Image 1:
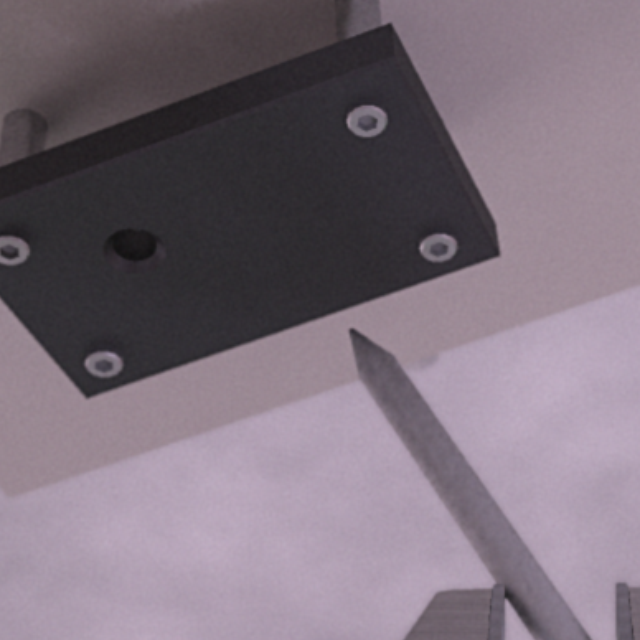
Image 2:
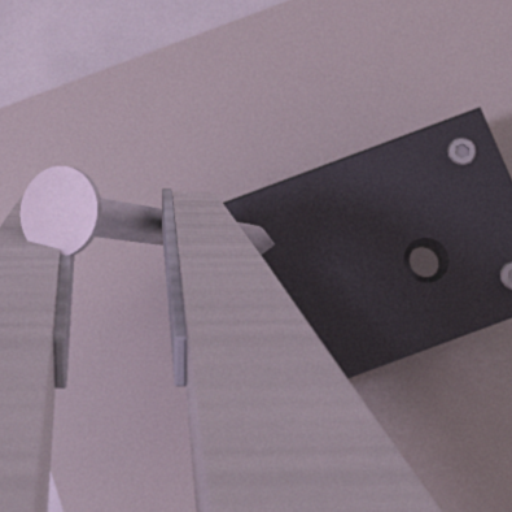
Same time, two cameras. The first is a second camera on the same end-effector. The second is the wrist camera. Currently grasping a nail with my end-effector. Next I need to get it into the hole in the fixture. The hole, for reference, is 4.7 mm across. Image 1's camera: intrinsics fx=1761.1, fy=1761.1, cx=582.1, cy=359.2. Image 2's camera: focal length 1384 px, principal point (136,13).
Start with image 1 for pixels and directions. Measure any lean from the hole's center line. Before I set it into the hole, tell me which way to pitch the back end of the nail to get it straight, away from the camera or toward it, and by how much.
Away from the camera by 4°
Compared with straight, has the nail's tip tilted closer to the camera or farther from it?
Farther from the camera.
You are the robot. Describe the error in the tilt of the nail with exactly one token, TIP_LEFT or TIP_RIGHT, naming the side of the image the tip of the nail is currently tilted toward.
TIP_LEFT
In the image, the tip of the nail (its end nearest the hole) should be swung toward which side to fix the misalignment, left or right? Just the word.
right
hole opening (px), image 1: (134,251)
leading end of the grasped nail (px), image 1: (351,330)
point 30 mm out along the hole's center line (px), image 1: (123,461)
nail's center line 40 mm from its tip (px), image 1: (534,597)
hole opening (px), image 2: (426,260)
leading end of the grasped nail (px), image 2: (272,244)
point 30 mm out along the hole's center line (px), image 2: (447,242)
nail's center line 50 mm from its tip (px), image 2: (96,217)
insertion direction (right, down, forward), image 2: [0.11, 0.25, 0.96]
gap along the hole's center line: 13 mm
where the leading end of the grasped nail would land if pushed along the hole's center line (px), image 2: (273,251)
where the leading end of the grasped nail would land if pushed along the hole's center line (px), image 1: (345,243)
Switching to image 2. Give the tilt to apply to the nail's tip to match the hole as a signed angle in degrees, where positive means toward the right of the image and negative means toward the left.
-22°
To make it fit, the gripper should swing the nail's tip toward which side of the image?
Left
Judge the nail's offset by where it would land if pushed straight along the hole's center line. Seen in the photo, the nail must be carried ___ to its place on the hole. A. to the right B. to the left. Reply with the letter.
A
